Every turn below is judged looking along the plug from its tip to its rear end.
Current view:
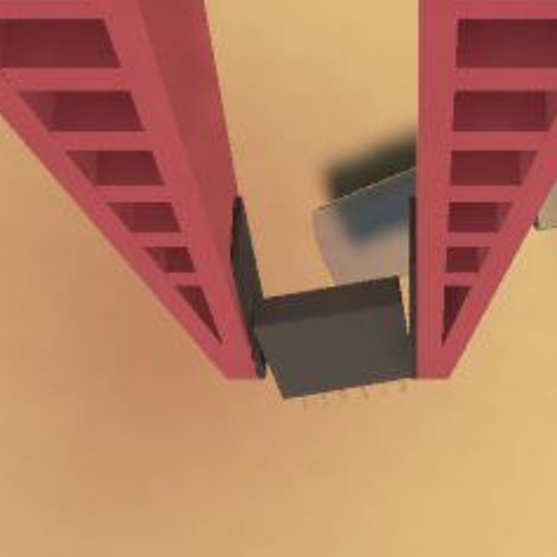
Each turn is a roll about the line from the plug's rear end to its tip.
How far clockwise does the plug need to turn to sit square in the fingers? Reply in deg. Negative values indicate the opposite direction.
-9

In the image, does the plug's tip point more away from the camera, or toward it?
Away

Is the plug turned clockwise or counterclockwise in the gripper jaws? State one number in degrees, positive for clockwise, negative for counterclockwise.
+9
